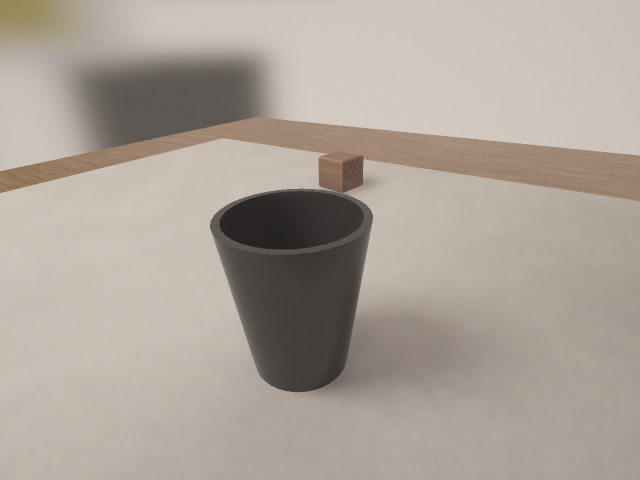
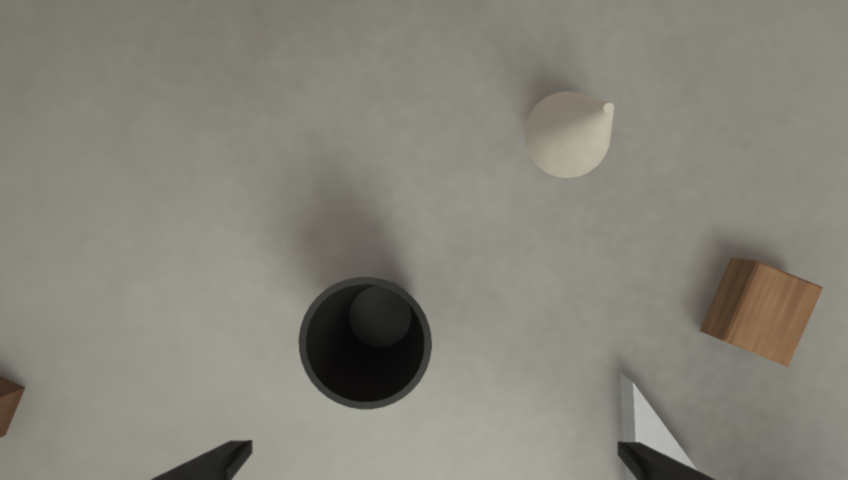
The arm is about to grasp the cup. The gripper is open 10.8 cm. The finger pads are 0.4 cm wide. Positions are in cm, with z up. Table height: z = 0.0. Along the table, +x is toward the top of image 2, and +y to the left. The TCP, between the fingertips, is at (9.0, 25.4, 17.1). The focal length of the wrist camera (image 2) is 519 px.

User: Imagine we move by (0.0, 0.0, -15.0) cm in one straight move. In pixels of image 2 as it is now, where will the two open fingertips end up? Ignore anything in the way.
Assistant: (341, 335) and (526, 335)

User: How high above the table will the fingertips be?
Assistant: 2.1 cm

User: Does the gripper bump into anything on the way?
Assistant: Yes

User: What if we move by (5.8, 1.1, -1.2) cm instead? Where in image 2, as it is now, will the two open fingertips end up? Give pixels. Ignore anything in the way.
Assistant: (229, 249) and (570, 248)
